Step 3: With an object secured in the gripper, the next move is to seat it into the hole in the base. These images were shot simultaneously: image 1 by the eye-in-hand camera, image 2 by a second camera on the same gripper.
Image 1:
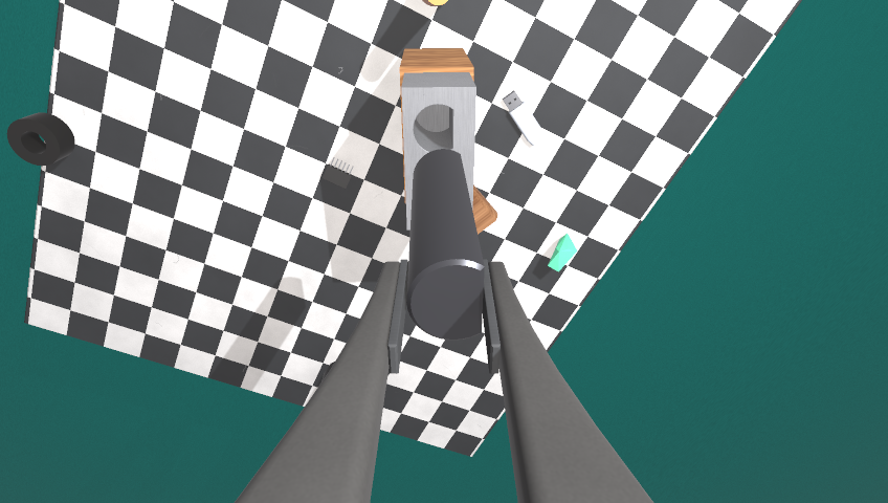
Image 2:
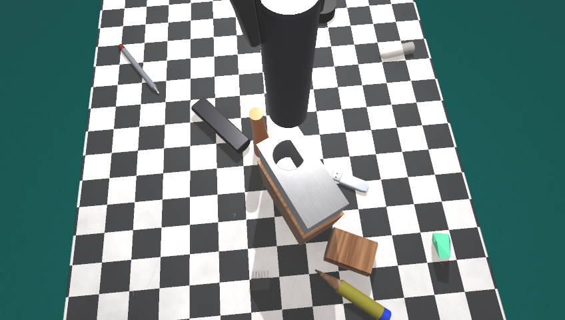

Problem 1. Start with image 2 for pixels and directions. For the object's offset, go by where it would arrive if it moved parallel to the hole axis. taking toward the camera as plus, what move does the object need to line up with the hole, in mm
+1.0 mm
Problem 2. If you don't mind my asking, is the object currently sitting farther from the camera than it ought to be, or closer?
farther
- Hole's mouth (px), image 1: (437,129)
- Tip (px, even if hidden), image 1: (442,177)
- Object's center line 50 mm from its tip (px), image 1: (448,230)
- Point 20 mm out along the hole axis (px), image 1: (438,139)
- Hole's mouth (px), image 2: (288,154)
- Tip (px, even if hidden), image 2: (288,110)
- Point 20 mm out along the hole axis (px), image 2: (288,146)
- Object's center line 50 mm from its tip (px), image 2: (288,62)
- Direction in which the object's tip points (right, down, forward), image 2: [0.01, 0.32, 0.95]
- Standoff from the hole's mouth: 79.7 mm
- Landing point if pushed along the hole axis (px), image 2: (288,153)
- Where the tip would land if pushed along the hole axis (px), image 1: (438,127)
